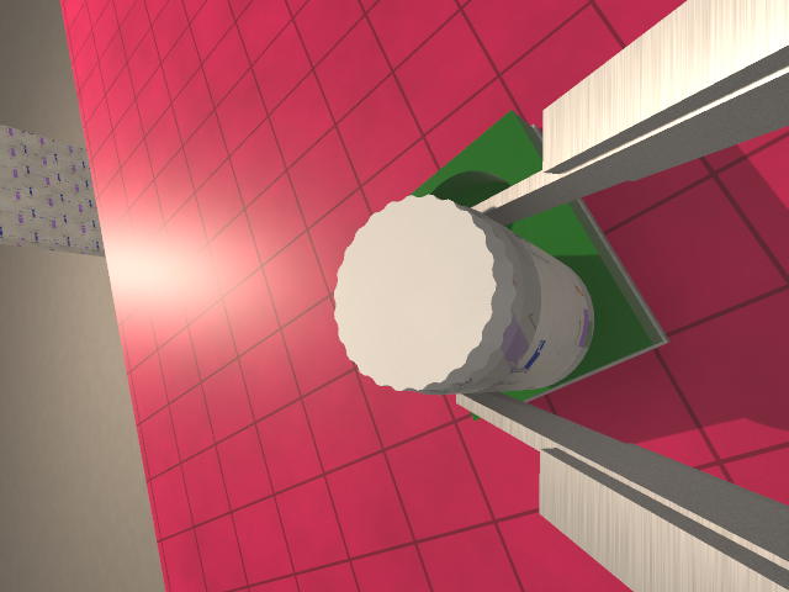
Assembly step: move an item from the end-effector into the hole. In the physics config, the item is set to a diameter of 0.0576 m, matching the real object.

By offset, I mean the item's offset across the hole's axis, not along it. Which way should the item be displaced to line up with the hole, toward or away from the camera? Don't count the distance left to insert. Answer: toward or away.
away

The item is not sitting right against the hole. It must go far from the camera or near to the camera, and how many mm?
Far from the camera, by 38.7 mm.

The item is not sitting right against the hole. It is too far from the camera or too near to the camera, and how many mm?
Too near to the camera, by 38.7 mm.

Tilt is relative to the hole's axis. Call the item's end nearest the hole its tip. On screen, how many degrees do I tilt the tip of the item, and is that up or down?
6°, up

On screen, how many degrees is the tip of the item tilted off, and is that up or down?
6°, down

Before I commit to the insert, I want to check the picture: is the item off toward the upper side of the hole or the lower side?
It's off toward the lower side in the picture.

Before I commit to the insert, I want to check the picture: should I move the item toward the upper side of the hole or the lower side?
Move it toward the upper side in the picture.
